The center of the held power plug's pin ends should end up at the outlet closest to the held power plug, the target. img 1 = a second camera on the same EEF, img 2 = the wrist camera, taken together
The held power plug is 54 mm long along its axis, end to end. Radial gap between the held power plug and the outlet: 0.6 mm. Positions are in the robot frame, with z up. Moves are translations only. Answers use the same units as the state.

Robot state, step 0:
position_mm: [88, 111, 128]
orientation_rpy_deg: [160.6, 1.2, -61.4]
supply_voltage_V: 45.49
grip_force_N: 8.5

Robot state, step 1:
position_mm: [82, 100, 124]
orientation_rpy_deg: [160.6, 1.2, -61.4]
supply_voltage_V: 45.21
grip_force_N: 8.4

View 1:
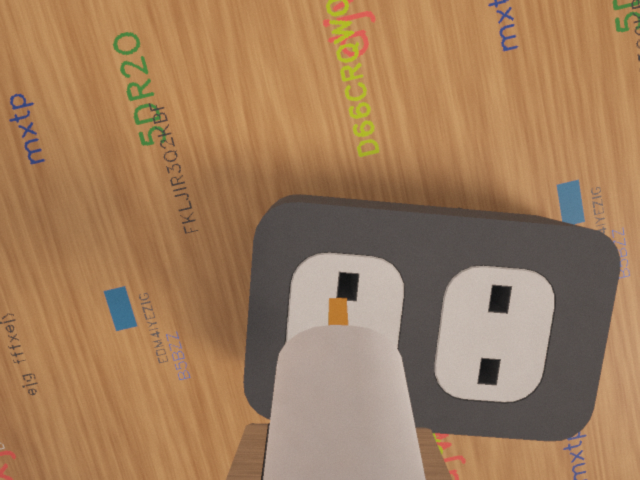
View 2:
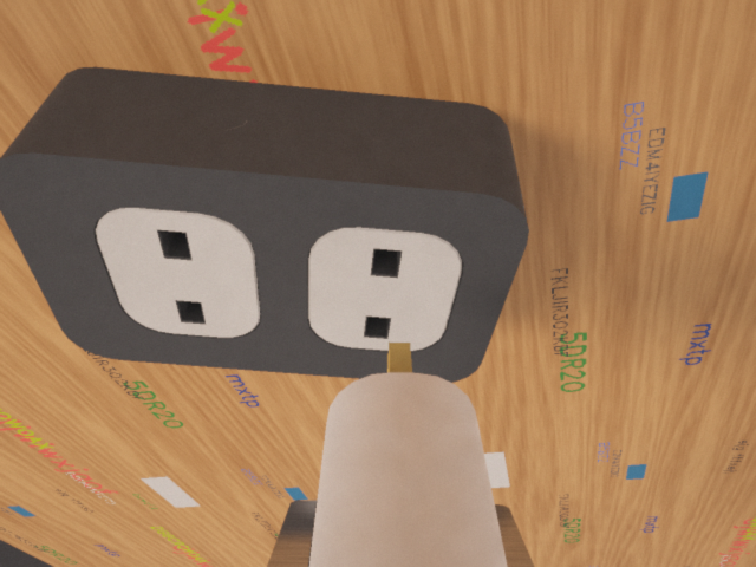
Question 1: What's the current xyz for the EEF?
[82, 100, 124]
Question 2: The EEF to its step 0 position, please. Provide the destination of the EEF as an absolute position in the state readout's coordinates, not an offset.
[88, 111, 128]
